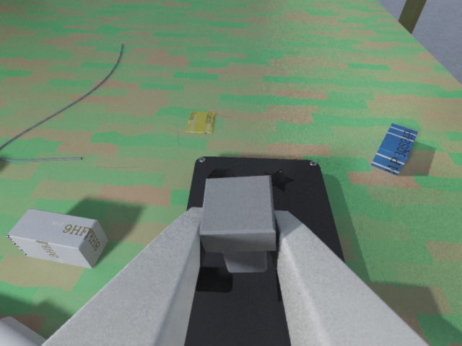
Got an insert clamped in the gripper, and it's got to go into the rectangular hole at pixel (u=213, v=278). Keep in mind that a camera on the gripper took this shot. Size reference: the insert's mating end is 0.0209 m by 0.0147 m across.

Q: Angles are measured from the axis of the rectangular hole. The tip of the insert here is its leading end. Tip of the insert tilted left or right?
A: Right

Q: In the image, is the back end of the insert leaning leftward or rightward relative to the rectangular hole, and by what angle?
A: Leftward, 7.6°

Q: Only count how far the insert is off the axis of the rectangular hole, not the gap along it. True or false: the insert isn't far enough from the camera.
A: False

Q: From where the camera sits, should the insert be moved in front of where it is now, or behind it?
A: in front

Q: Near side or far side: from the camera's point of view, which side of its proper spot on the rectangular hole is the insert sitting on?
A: Far side

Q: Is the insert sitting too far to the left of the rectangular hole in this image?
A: No
